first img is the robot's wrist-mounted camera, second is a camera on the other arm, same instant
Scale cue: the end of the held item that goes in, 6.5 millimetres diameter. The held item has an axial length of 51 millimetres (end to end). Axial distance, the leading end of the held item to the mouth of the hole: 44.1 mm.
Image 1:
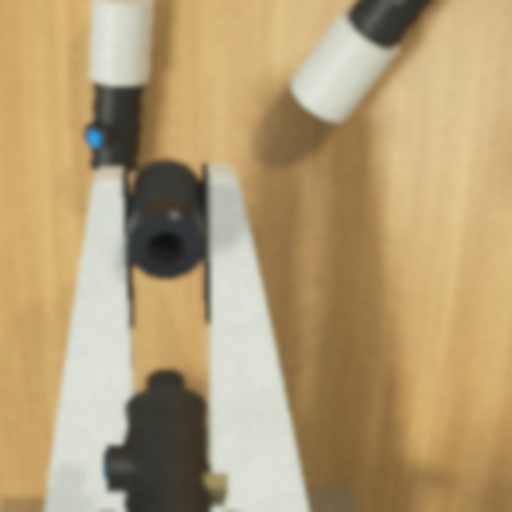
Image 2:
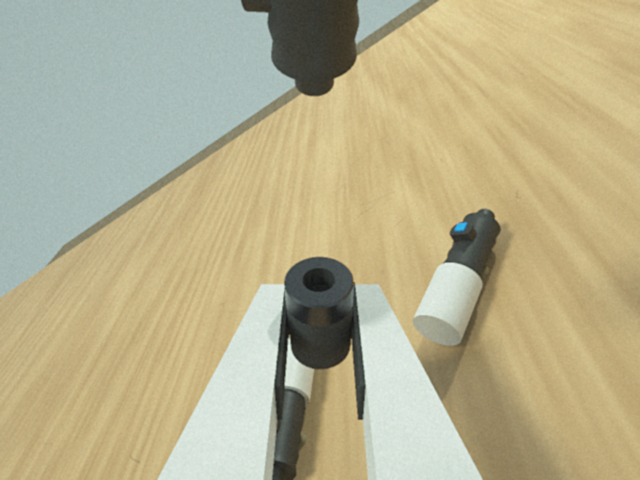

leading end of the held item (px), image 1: (165,379)
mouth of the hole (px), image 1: (166,248)
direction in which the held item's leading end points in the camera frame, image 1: [-0.02, -0.80, 0.60]
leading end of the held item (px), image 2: (314,83)
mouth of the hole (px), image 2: (318,279)
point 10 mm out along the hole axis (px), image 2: (317,246)
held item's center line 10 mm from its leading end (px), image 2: (313,28)
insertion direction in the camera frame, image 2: [0.02, 0.74, 0.67]
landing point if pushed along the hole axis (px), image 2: (319,270)
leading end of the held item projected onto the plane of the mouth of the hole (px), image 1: (166,236)
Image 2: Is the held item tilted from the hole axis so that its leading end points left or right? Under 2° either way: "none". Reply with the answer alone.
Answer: none
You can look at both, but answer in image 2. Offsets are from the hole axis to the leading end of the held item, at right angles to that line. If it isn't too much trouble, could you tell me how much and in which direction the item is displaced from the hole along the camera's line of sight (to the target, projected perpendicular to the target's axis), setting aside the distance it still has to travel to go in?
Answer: 2.7 mm away from the camera
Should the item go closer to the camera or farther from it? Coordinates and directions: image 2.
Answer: Closer
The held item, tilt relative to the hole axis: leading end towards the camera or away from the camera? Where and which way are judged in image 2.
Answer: away
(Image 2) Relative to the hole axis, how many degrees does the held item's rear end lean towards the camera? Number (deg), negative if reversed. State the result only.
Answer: 16.2
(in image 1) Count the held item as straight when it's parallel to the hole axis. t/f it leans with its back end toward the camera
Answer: false
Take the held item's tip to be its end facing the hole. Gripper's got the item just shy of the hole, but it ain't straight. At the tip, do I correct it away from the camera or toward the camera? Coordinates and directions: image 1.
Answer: Away
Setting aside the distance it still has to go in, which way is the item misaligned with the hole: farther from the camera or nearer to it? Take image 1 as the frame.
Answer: Nearer
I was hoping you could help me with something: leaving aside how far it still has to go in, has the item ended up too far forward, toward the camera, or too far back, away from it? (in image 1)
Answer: forward
